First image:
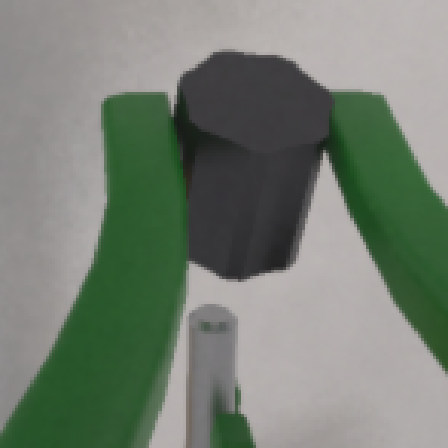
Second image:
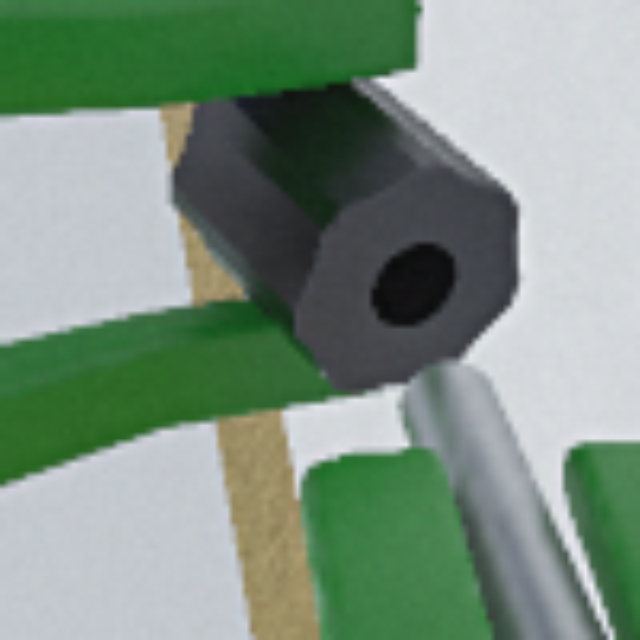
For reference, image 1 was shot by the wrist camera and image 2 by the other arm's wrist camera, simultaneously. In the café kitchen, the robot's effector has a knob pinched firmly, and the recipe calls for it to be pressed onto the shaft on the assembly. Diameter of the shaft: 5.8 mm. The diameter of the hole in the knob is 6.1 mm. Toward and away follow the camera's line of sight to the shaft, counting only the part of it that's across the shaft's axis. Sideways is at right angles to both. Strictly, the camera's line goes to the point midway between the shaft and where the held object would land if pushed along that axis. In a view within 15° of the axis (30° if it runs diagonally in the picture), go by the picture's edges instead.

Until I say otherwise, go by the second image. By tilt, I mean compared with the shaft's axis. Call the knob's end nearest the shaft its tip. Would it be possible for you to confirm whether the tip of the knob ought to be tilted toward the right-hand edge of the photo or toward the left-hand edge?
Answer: It ought to be tilted toward the left-hand edge.
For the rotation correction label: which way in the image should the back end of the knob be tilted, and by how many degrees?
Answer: Right, 16°
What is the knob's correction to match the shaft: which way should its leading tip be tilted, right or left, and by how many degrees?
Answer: Left, 16 degrees
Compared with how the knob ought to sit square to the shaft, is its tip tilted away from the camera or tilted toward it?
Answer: Away from the camera
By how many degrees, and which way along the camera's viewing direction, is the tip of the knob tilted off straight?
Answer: 11° away from the camera
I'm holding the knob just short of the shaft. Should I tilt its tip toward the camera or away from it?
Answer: Toward the camera.
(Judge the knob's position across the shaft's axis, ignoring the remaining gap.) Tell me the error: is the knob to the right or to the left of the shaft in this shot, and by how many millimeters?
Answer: To the right, 0.9 millimeters
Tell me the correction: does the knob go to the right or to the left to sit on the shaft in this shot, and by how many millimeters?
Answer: To the left, 0.9 millimeters
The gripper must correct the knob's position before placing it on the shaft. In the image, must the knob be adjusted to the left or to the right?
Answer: To the left
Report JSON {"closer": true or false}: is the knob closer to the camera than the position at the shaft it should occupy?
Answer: {"closer": true}
